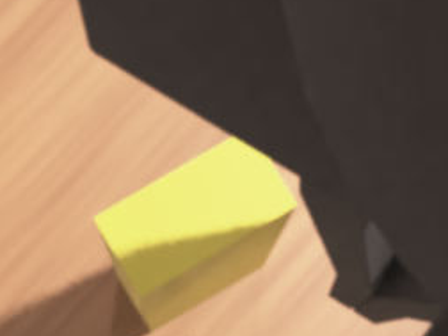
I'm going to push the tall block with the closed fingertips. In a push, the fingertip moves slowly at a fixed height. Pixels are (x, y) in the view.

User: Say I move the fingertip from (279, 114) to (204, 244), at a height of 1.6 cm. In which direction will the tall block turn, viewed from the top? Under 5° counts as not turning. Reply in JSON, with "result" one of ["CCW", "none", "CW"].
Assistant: {"result": "none"}
